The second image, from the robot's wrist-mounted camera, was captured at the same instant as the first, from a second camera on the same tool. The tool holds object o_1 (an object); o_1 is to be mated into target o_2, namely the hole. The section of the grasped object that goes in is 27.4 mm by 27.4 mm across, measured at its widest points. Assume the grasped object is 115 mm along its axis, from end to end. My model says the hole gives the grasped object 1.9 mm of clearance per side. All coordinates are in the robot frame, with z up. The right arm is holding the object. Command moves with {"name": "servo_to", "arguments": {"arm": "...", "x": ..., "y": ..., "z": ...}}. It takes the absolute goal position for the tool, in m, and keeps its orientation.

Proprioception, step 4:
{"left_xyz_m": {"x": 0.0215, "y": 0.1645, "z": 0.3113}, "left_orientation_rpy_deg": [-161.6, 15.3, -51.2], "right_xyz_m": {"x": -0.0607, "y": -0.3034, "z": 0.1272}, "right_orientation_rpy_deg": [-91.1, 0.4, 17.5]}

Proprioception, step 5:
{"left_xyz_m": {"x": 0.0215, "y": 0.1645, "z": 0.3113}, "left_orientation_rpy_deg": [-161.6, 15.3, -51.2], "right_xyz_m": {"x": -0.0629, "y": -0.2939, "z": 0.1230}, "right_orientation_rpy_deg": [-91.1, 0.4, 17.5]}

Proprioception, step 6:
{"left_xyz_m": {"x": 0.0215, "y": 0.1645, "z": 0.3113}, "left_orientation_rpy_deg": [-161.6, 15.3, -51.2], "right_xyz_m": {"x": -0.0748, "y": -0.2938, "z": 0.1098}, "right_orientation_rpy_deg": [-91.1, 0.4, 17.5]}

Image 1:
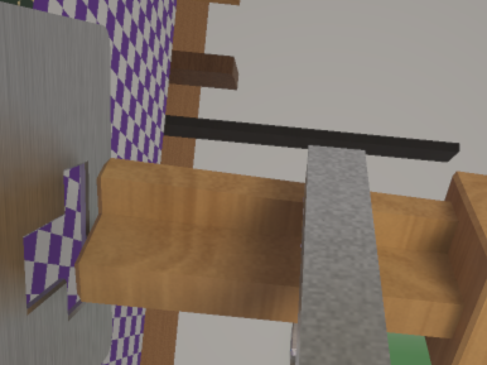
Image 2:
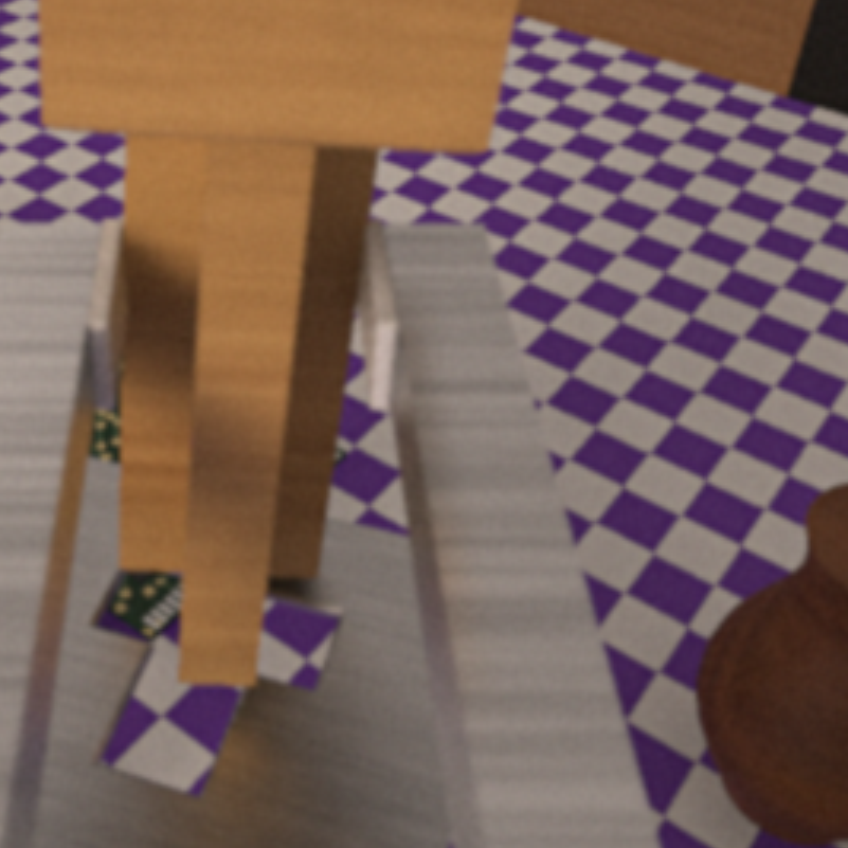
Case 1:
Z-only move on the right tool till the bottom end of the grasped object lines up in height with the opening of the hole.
{"name": "servo_to", "arguments": {"arm": "right", "x": -0.0748, "y": -0.2938, "z": 0.1067}}
